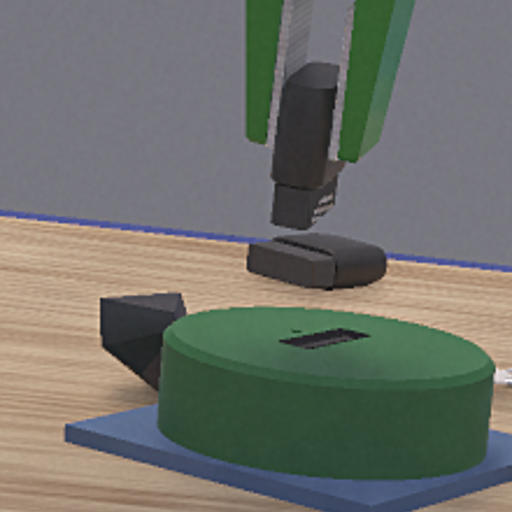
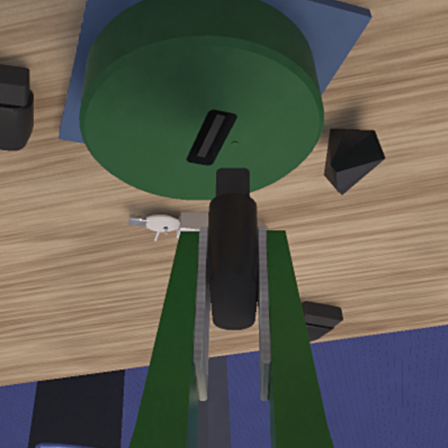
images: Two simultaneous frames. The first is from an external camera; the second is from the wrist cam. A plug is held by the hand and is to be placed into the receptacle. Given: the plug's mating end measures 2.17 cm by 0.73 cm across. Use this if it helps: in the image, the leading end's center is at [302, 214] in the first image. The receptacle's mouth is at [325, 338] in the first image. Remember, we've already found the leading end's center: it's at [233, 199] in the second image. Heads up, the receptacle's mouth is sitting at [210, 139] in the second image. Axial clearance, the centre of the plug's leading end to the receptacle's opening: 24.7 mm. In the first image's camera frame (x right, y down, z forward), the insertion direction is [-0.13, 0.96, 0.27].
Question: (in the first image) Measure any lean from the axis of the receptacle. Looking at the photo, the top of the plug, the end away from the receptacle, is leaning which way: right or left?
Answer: right
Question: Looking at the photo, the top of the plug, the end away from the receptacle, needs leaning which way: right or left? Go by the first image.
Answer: left
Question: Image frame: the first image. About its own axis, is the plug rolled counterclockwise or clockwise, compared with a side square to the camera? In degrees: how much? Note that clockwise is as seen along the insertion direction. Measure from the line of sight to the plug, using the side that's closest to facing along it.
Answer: clockwise, 13.1 deg
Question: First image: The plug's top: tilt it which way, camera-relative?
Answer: Away from the camera.
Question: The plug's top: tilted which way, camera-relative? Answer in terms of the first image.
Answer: Toward the camera.
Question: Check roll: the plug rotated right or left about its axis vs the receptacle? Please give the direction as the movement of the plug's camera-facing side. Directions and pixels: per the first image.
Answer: right
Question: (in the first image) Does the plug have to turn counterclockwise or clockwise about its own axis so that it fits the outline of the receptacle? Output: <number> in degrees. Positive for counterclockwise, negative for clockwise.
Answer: -20.7
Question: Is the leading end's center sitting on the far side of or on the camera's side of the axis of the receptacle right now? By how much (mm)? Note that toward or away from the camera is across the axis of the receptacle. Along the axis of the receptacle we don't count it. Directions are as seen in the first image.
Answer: camera's side, 5.9 mm
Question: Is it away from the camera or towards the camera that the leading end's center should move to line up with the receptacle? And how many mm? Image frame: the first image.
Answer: away, 5.9 mm
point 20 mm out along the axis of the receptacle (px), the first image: [334, 236]
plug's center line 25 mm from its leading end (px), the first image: [319, 86]
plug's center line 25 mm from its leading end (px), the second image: [233, 294]
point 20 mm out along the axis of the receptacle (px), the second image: [213, 201]
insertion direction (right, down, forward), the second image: [-0.06, -0.78, 0.63]
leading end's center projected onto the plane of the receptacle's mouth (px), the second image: [228, 119]
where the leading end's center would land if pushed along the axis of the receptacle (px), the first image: [291, 341]
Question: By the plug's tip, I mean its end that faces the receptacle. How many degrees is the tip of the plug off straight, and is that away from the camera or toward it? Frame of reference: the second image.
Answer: 5.5°, away from the camera
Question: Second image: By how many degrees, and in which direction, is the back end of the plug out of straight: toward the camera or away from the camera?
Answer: 5.5°, toward the camera
